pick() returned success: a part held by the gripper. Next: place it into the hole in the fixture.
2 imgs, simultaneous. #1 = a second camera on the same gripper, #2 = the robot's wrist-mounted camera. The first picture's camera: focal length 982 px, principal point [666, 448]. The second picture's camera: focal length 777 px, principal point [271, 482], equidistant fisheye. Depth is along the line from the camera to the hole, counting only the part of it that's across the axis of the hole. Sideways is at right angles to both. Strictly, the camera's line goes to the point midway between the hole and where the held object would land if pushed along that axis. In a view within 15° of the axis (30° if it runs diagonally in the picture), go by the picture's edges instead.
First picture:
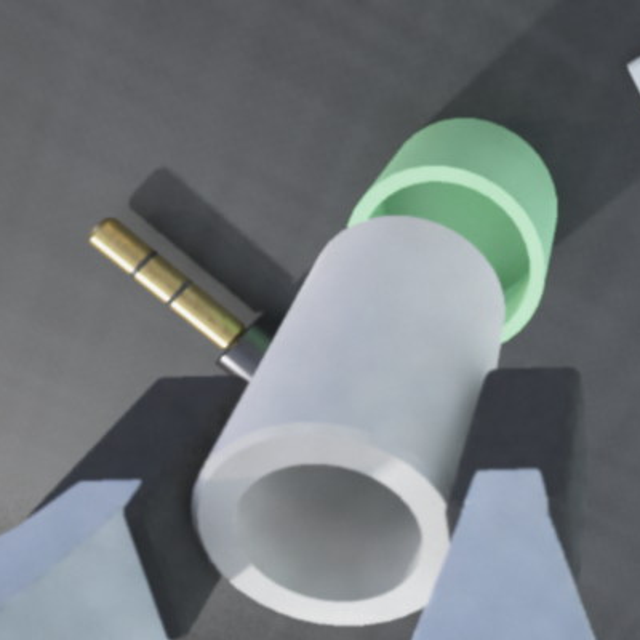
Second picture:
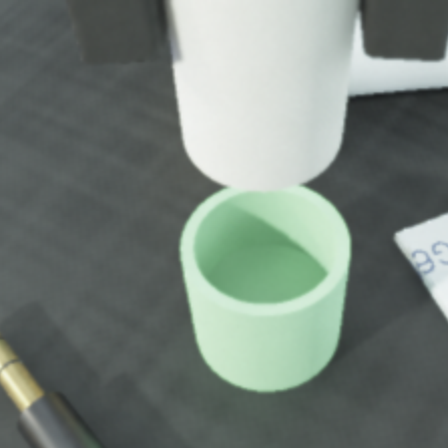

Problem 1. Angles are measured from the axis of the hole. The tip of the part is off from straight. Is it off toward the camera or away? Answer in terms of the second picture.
away
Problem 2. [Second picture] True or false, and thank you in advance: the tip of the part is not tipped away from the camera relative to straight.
False
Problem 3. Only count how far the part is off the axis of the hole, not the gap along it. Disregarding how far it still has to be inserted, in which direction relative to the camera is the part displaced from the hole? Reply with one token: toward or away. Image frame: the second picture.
away
